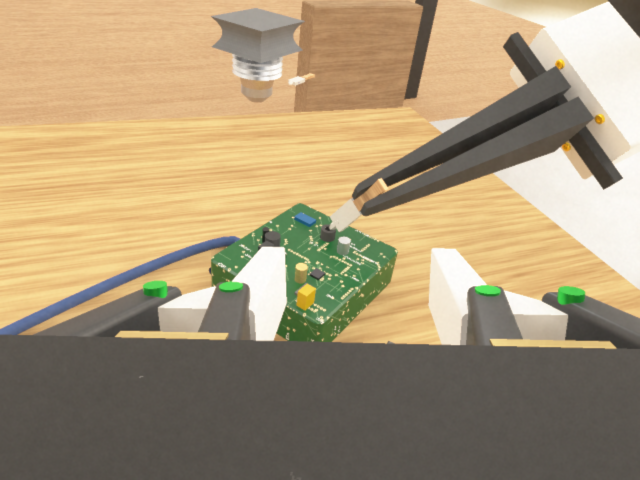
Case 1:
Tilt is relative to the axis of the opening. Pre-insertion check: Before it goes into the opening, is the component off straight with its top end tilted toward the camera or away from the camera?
Its top end is tilted 13° toward the camera.
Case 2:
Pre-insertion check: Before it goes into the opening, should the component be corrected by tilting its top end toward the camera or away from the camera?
Its top end should be tilted 13° away from the camera.
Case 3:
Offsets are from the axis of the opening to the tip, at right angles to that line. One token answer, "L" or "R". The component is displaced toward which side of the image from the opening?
R
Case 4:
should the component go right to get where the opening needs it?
no
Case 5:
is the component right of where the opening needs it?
yes
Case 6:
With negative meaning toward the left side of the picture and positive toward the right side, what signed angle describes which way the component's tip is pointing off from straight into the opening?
-31°
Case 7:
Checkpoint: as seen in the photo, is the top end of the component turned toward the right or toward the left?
right
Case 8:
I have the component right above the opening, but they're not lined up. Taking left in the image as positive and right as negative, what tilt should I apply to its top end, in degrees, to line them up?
31°
